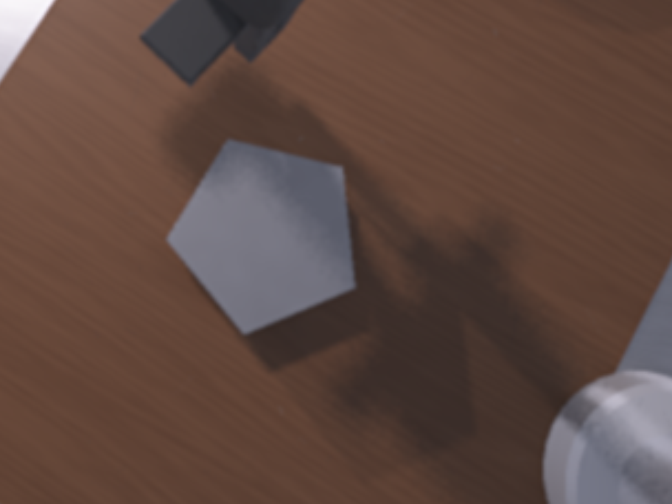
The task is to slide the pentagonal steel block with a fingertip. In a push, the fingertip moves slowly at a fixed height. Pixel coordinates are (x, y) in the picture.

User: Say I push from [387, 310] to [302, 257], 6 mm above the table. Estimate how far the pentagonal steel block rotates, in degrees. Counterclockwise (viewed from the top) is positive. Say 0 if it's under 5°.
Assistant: 0
